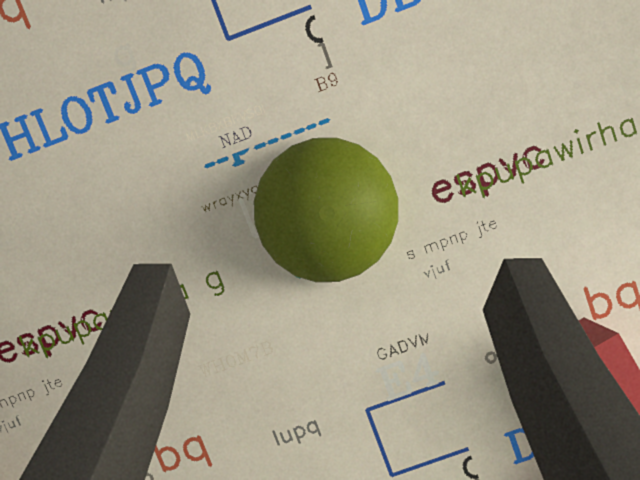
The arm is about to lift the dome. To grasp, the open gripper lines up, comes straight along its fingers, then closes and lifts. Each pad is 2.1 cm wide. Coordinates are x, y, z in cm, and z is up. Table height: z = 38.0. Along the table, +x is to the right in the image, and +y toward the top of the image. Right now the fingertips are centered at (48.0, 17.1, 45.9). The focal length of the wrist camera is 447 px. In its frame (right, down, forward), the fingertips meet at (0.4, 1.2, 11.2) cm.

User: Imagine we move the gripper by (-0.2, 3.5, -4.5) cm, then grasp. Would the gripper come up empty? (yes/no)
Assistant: yes

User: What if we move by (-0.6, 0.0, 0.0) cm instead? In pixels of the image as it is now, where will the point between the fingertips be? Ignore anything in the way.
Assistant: (311, 288)

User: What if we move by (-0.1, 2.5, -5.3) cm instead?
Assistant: (327, 192)
